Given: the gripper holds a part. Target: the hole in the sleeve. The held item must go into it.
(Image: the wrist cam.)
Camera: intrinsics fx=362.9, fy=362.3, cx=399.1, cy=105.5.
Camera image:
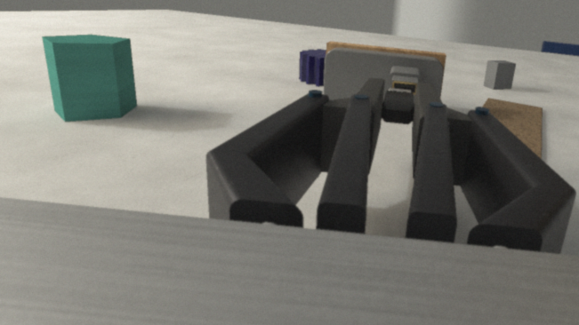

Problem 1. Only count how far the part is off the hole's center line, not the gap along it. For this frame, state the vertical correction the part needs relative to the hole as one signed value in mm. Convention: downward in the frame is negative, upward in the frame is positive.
+1.3 mm

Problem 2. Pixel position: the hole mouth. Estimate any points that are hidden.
[404, 87]

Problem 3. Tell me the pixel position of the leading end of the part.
[399, 92]

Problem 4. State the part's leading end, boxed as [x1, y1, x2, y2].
[388, 87, 411, 98]

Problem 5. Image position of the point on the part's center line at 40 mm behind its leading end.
[397, 113]

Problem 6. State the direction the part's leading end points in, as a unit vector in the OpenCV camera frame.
[0.02, -0.26, 0.96]

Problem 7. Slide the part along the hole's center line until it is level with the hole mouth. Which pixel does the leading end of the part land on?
[400, 90]

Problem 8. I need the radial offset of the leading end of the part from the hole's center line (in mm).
3.0 mm
